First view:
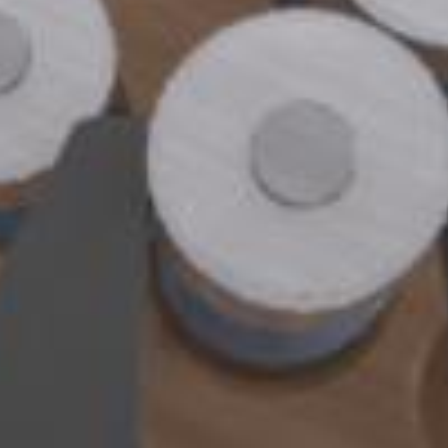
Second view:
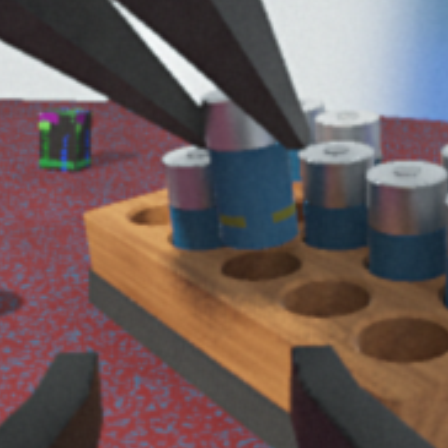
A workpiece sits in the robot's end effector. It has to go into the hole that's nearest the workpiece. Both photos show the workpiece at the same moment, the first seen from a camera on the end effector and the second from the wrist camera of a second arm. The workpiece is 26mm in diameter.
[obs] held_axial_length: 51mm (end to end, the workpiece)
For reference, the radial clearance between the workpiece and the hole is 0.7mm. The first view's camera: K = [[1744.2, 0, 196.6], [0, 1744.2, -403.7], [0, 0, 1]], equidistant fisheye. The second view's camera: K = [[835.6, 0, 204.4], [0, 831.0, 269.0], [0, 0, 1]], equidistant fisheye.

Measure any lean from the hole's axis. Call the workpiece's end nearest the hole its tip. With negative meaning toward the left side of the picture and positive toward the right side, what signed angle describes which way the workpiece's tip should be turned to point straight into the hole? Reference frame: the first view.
-3.2°
